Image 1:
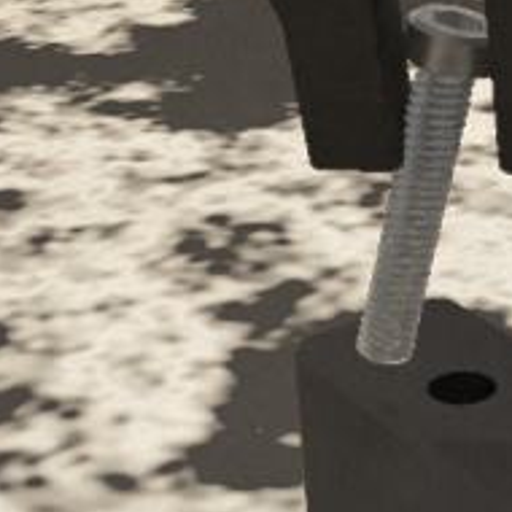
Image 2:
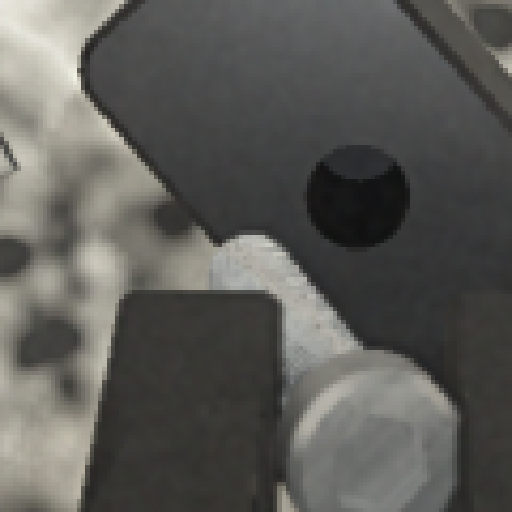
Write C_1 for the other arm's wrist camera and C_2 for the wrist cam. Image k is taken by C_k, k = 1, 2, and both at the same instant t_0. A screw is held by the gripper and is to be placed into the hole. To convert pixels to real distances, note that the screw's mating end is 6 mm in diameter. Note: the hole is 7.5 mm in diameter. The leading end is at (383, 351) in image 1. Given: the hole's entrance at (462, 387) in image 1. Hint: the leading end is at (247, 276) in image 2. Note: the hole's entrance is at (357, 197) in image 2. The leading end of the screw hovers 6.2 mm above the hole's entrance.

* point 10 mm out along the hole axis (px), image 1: (459, 303)
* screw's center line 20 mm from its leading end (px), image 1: (422, 178)
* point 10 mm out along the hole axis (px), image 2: (356, 231)
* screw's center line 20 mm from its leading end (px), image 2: (310, 365)
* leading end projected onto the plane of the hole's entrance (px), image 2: (253, 252)
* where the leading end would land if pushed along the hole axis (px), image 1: (386, 403)

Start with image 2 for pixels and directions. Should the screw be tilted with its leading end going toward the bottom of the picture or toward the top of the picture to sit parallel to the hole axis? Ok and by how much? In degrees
0 degrees

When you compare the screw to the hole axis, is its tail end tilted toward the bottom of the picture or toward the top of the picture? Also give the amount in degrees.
0 degrees

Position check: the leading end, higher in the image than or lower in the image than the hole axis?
lower

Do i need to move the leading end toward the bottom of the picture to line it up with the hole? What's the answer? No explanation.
no

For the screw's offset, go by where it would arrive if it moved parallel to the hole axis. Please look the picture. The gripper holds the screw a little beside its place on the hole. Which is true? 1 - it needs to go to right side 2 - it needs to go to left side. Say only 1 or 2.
1

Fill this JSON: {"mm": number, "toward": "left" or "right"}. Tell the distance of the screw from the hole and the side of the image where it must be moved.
{"mm": 7.5, "toward": "right"}

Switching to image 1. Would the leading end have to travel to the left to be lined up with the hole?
no

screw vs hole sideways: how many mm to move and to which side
8.1 mm, right
